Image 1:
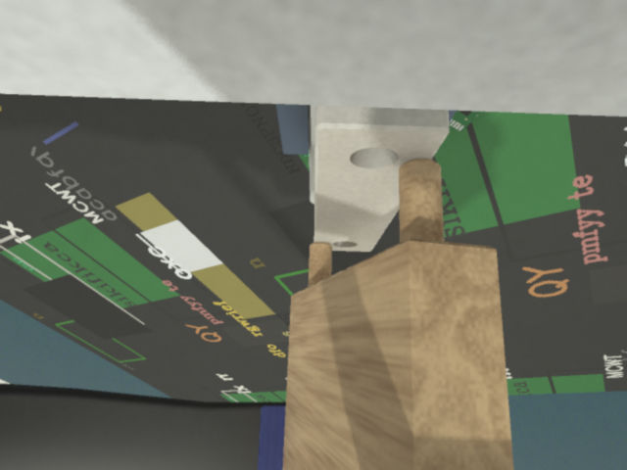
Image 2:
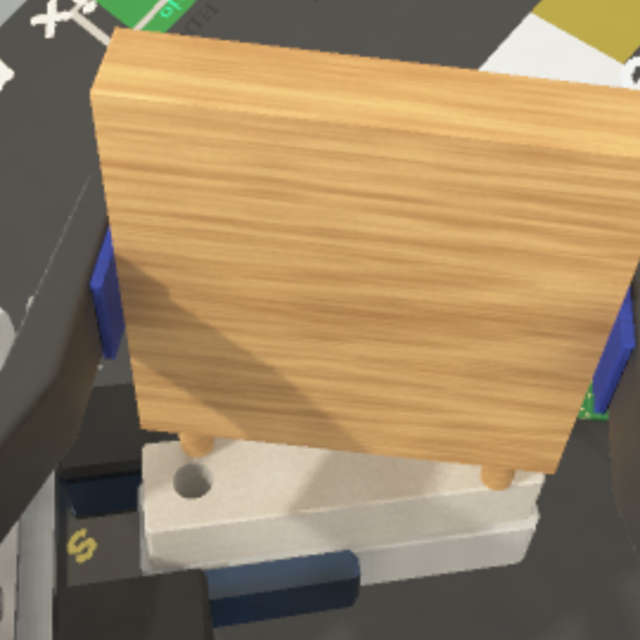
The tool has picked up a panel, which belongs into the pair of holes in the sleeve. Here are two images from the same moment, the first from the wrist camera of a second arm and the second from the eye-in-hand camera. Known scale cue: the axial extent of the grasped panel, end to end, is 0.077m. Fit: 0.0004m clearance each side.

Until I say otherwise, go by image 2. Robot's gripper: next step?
Roll the panel 14.6° anticlockwise, as seen from its tail end. Then push it straight in.
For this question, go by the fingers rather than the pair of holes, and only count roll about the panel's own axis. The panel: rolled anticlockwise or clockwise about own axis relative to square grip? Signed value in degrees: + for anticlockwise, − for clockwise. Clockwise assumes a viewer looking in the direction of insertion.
0.0
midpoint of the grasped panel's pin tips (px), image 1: x=355, y=216
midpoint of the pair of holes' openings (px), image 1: x=355, y=214
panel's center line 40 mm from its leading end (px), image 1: x=353, y=456
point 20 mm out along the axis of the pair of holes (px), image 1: x=353, y=326
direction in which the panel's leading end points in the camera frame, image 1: [0.03, -0.97, 0.25]
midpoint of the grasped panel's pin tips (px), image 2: x=347, y=461
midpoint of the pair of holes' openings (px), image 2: x=345, y=462
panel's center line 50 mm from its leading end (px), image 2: x=371, y=256
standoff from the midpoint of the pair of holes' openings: 0.2 mm
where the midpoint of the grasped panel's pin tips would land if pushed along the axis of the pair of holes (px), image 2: x=347, y=461
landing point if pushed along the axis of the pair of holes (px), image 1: x=355, y=215
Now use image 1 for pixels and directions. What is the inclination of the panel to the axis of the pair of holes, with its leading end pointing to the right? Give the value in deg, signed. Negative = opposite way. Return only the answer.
0.0
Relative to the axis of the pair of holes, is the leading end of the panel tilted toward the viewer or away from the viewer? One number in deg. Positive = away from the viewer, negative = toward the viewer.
0.0
